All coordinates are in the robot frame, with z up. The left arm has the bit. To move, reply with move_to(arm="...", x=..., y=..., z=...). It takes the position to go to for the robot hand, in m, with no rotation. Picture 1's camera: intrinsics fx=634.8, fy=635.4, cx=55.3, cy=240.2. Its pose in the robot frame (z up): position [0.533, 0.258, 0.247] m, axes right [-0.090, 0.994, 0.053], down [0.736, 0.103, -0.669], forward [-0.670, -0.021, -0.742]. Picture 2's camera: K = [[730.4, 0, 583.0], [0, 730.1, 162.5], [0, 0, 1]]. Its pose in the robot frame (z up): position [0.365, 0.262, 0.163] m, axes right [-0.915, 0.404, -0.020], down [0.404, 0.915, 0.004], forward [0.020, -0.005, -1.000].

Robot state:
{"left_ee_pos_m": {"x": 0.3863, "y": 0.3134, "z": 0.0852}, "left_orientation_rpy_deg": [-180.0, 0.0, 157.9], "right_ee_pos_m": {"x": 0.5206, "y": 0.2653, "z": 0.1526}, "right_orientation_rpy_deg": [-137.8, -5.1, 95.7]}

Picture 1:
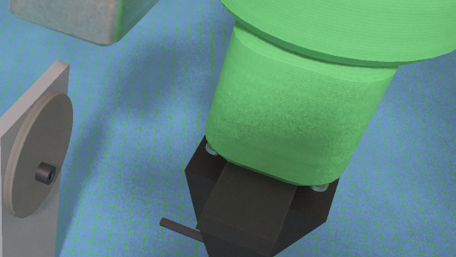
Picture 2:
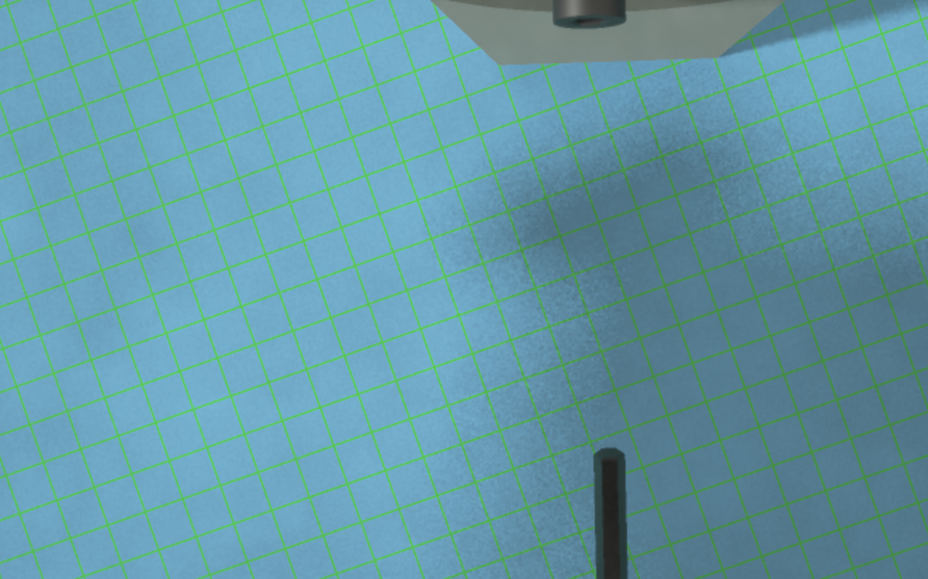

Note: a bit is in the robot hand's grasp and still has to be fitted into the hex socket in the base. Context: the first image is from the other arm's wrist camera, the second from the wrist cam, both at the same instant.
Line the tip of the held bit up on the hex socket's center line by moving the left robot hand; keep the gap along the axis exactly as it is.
move_to(arm="left", x=0.3869, y=0.3132, z=0.0871)
